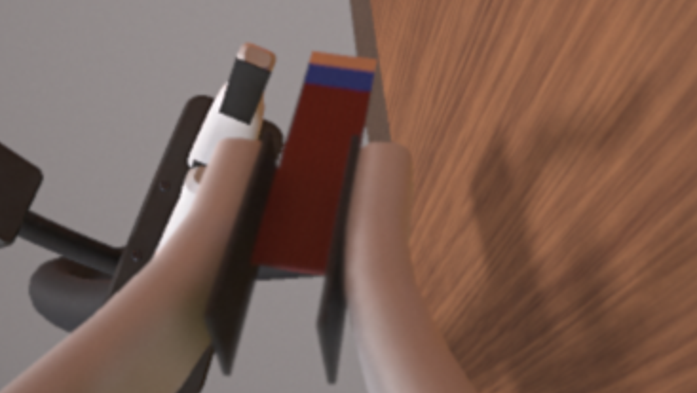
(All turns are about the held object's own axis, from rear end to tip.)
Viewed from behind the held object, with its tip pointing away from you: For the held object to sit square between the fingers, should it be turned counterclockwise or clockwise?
counterclockwise

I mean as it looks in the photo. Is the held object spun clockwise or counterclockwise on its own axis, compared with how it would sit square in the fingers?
clockwise

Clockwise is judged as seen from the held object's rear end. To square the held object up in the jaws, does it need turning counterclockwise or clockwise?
counterclockwise
